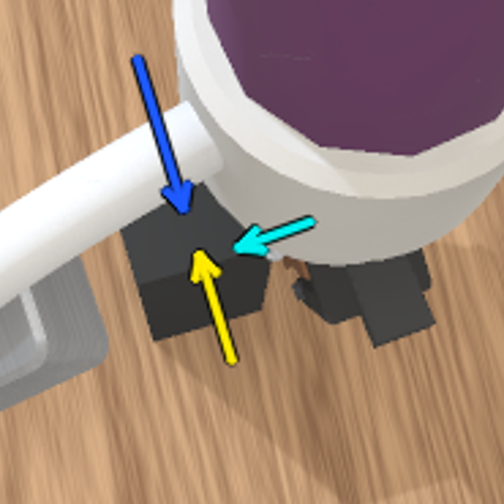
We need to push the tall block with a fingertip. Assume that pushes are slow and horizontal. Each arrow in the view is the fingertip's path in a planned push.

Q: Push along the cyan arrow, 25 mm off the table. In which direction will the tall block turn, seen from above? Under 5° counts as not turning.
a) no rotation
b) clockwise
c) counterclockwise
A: a

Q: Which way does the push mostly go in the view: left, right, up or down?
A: left

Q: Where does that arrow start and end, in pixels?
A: From (310, 221) to (239, 247)
